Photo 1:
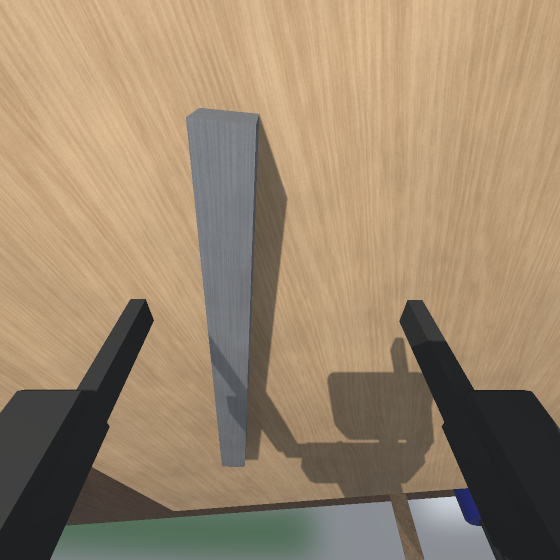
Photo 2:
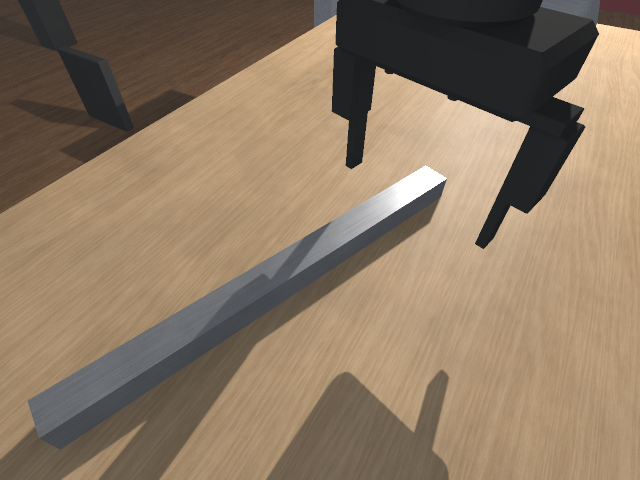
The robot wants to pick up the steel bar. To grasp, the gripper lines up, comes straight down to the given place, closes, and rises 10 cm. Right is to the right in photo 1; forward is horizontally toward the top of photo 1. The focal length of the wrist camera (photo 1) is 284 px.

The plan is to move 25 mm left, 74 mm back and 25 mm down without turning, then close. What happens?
It's held firmly, and lifts cleanly.

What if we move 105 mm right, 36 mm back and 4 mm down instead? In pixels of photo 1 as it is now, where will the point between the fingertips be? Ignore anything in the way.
(506, 356)

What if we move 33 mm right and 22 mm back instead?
(355, 346)

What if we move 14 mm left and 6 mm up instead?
(236, 319)
